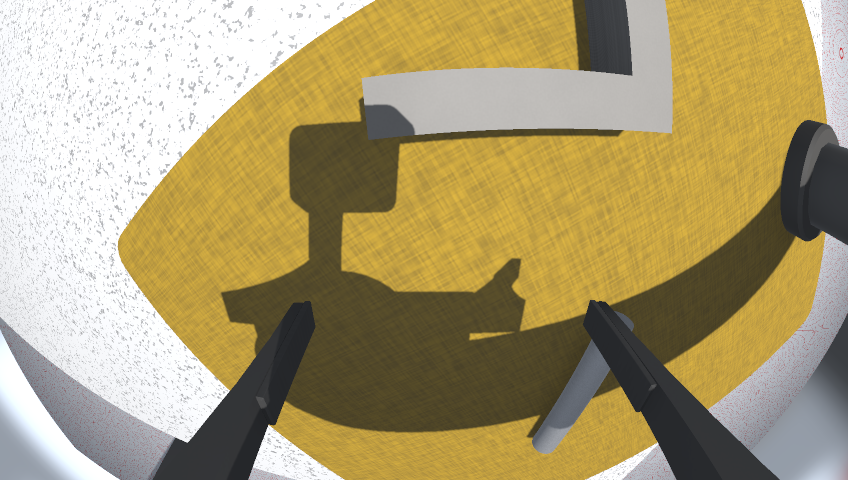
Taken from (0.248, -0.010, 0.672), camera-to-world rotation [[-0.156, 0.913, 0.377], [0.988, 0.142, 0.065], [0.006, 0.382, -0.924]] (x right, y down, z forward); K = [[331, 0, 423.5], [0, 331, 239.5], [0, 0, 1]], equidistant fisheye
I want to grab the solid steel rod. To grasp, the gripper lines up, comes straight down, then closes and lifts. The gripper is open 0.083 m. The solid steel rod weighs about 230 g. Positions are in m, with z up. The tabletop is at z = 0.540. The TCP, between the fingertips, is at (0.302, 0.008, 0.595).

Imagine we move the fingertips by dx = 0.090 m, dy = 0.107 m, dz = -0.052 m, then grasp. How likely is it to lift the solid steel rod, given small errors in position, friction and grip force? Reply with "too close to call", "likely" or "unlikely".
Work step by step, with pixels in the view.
Open fingertips: (518, 401) and (629, 385)
Their height above the table: 0.003 m
Way in: clear.
The fingers overlap it by 0.015 m from their tips.
Width at the pads: 0.019 m
Once gripped, the pads press on it head-on.
Weight: about 230 g
Center of mass: (578, 392), 0.010 m horizontally from the middle of where it's gripped
The pads can hold that.
Answer: likely

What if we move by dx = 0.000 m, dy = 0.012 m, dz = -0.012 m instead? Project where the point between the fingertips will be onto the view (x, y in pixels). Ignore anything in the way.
(488, 300)

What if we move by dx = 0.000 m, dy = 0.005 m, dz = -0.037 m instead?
(460, 262)

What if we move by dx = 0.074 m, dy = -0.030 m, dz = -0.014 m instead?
(351, 419)
